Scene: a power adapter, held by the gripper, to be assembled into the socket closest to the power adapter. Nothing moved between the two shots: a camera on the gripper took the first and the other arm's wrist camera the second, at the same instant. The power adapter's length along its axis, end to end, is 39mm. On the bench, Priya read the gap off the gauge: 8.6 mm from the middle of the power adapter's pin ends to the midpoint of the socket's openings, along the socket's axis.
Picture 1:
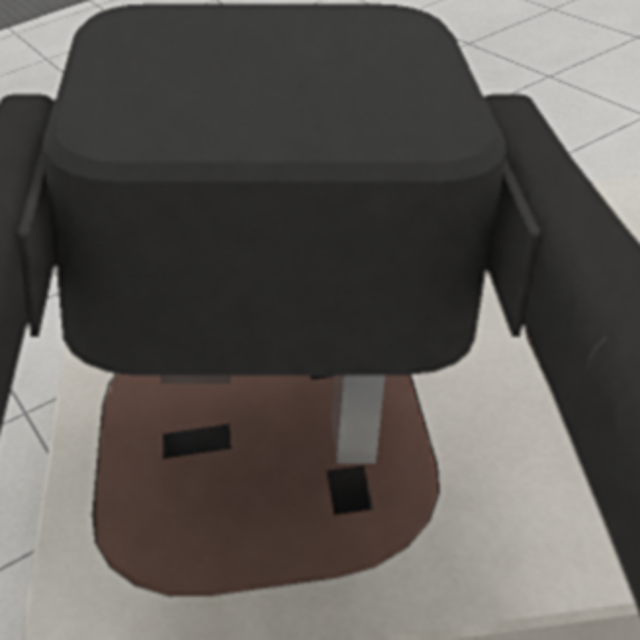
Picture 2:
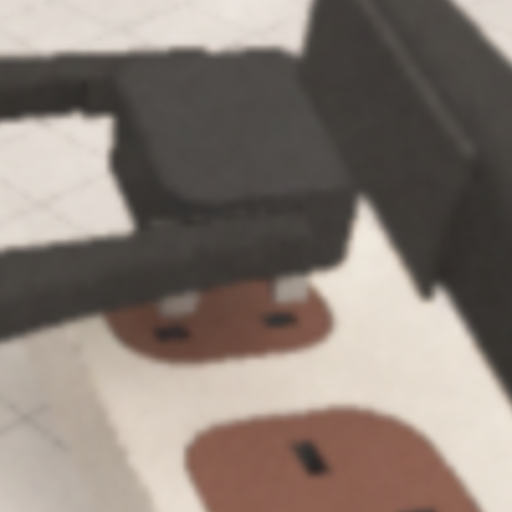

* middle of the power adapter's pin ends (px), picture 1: (260, 374)
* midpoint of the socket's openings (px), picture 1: (257, 432)
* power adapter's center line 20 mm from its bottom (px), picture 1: (264, 232)
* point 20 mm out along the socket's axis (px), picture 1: (231, 298)
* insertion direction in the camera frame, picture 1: [0.17, 0.86, 0.48]
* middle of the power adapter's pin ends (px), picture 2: (213, 267)
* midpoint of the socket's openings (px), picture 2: (207, 298)
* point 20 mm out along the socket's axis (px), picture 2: (215, 214)
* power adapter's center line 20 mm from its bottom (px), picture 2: (225, 191)
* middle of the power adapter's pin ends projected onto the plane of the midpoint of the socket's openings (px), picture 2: (210, 302)
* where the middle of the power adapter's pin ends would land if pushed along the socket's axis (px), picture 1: (270, 429)

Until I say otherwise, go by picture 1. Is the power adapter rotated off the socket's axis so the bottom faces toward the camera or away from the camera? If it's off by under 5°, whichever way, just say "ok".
ok

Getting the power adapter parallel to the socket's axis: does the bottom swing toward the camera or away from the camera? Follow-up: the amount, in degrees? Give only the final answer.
toward, 2°

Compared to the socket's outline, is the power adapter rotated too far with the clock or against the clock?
with

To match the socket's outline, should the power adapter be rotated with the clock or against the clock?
against

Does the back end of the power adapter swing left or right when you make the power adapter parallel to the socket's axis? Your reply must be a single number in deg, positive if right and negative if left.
-9

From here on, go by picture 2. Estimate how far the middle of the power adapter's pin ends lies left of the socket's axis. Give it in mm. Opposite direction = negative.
-0.7

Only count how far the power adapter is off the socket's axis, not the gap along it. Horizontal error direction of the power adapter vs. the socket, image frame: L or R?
R

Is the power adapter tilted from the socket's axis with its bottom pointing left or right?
left

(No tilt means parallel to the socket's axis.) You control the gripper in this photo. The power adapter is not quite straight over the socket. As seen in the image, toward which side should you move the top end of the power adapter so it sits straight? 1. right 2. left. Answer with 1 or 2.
2
